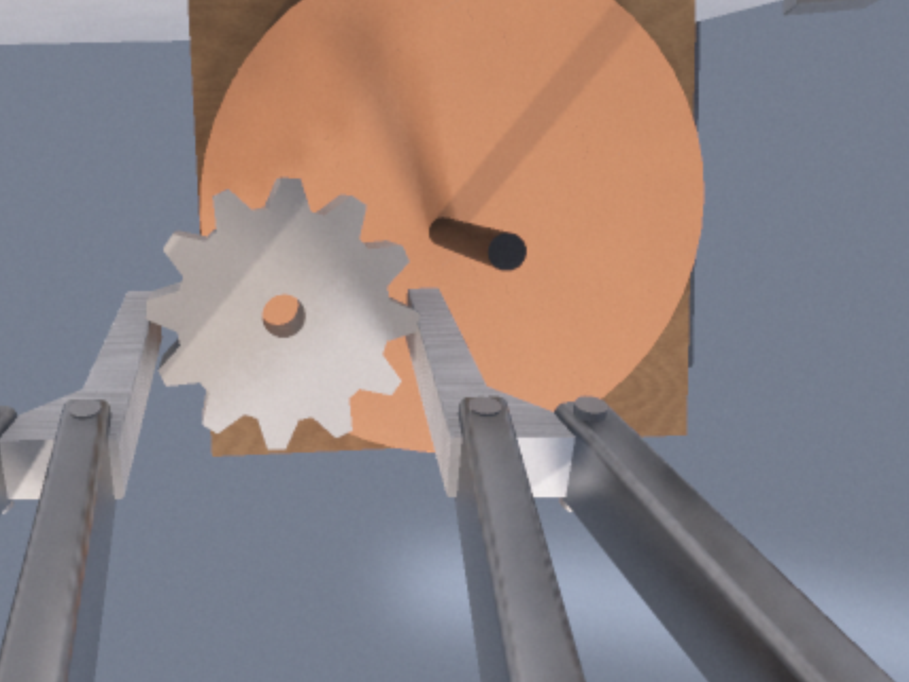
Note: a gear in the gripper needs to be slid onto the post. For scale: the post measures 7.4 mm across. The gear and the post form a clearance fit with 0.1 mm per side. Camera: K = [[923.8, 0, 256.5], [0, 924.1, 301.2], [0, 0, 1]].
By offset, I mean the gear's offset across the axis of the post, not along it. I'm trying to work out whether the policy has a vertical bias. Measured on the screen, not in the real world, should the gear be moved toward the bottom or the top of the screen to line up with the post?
Top
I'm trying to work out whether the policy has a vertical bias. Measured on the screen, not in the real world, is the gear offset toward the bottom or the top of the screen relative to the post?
Bottom
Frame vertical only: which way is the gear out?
Toward the bottom
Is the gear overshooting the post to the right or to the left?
left
